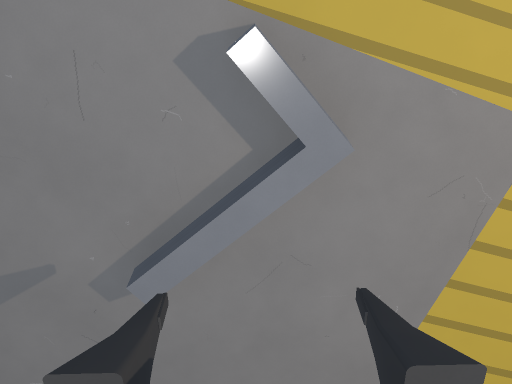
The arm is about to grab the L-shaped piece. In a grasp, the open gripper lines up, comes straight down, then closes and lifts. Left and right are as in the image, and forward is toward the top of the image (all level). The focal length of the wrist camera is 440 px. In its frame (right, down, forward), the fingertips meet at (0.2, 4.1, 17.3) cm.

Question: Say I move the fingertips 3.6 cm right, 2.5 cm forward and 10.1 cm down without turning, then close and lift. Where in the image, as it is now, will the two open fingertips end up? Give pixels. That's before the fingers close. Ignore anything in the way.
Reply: (257, 152) and (385, 148)

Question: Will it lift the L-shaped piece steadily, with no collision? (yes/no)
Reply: yes
